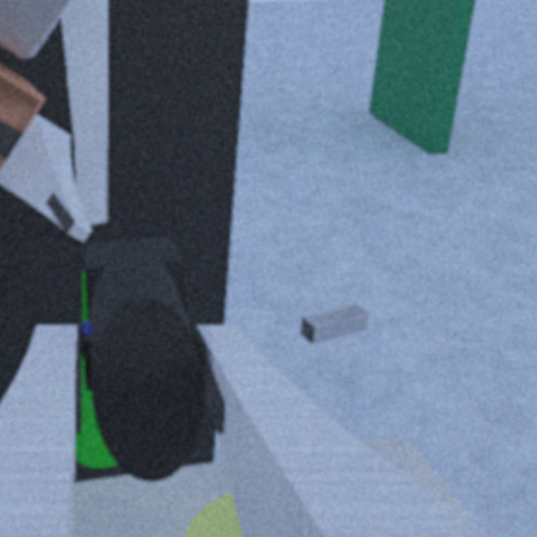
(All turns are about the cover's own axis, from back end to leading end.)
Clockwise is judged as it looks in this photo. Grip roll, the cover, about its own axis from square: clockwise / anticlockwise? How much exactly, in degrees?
4° anticlockwise

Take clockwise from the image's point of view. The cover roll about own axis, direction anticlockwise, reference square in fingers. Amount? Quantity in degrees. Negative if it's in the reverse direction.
+4

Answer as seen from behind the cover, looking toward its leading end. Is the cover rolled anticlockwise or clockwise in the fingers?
Anticlockwise
